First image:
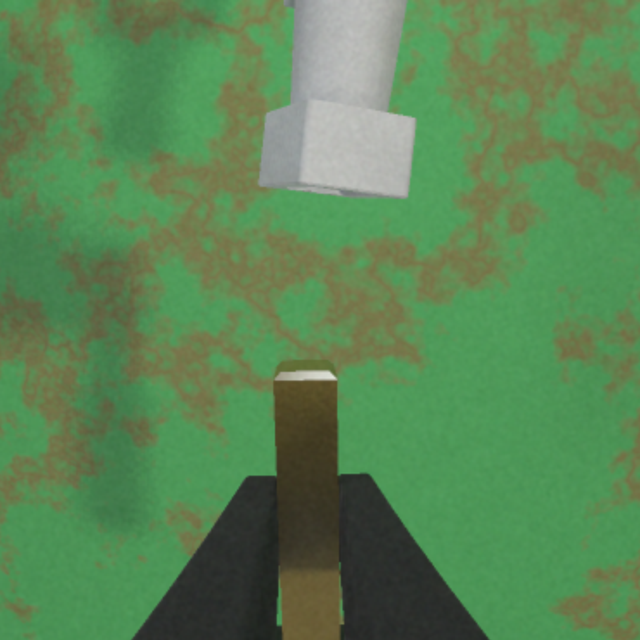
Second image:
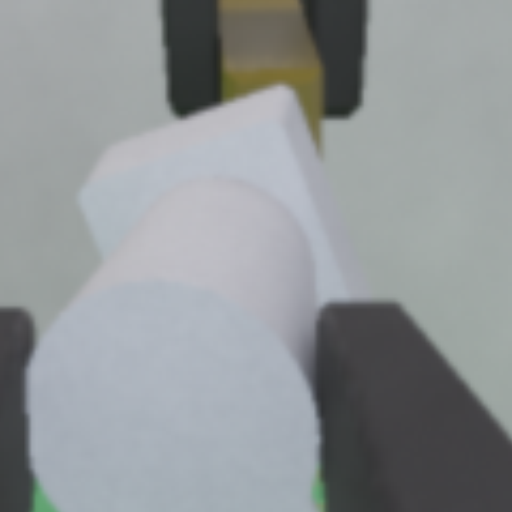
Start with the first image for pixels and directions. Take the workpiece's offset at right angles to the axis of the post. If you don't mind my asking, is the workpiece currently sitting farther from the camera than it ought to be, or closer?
farther
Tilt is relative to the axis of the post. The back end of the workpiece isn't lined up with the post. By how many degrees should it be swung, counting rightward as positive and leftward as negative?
-7°
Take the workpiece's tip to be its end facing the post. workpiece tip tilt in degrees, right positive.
-7
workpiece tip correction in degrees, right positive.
7
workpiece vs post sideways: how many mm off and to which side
4.1 mm, right
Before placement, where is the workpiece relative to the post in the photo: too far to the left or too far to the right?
It's too far to the right.
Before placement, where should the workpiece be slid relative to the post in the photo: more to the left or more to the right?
It should be slid more to the left.
